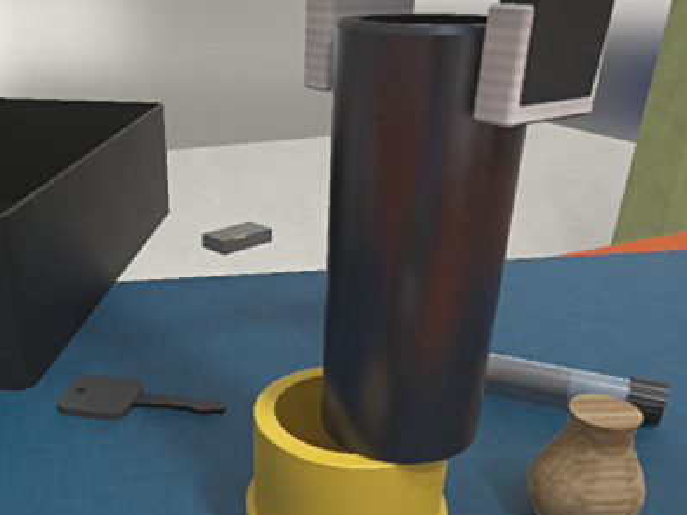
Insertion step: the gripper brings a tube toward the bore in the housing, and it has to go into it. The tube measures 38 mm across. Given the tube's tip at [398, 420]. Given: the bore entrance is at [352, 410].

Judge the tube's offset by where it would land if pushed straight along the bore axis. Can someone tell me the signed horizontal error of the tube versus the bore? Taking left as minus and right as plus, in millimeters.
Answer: +11.4 mm

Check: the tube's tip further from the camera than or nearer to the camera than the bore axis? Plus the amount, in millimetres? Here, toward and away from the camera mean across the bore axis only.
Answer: Nearer, 3.5 mm

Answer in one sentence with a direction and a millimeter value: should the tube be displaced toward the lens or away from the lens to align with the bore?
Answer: It should be displaced 3.5 mm away from the lens.

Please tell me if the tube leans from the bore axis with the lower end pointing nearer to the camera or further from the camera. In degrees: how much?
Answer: 0 degrees
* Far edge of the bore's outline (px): [358, 374]
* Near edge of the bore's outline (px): [346, 453]
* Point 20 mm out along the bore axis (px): [358, 338]

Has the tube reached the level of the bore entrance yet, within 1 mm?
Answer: Yes
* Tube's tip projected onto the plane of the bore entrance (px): [397, 421]
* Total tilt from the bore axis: 1 degree
